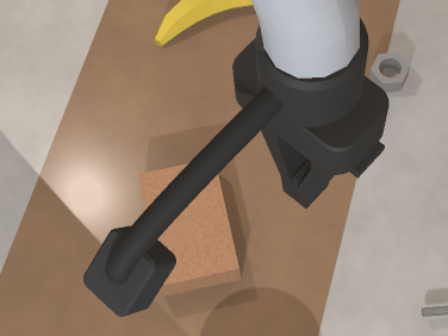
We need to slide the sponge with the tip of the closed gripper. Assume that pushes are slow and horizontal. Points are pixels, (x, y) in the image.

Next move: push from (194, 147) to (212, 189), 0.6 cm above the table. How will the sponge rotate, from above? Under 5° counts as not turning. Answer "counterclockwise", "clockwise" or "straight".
clockwise
